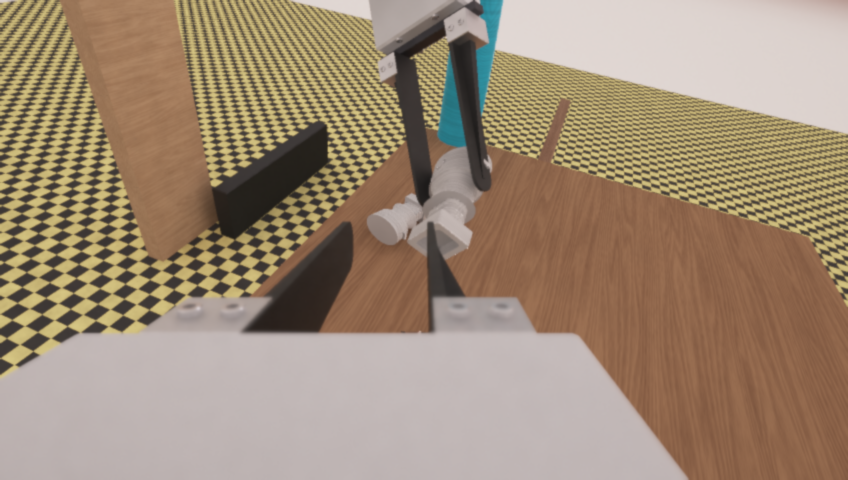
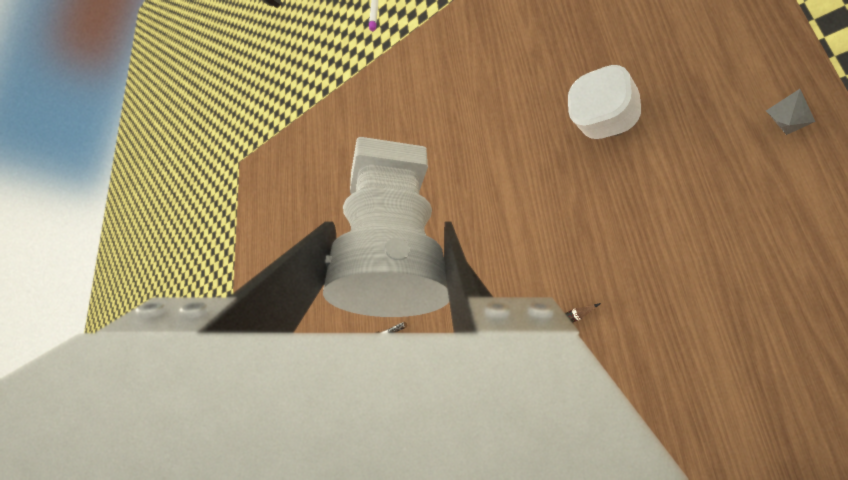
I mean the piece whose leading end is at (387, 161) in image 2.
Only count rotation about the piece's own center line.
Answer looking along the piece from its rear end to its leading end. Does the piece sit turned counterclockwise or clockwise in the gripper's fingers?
clockwise

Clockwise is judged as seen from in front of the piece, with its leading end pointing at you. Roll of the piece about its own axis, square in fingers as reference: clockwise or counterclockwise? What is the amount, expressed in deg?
counterclockwise, 14.1°

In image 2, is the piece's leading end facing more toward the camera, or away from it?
away

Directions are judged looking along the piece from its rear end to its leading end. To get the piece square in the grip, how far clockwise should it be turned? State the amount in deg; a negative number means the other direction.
-14.1

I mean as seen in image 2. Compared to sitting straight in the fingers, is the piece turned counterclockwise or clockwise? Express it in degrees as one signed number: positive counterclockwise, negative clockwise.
-14.1
